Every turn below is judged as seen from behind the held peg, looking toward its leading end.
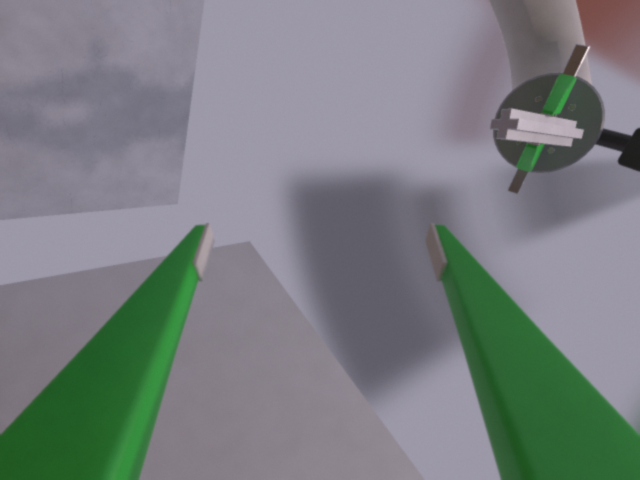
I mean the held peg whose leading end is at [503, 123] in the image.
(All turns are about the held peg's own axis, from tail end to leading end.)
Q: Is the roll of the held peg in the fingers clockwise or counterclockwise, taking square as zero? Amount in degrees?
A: Clockwise, 15°
